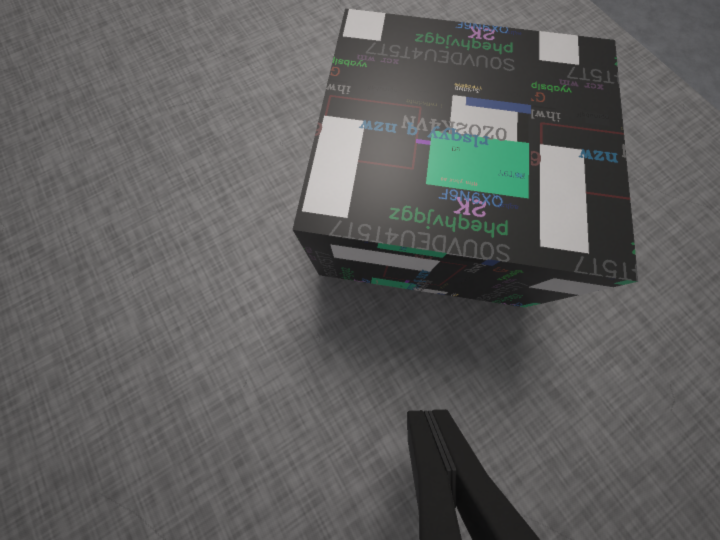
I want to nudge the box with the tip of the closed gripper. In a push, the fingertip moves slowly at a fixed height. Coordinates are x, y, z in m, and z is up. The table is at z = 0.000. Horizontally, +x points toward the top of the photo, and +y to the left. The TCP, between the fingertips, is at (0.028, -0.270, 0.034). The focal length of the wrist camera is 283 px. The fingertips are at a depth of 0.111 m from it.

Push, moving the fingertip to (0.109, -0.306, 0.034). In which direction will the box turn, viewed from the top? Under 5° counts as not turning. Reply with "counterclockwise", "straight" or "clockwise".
counterclockwise
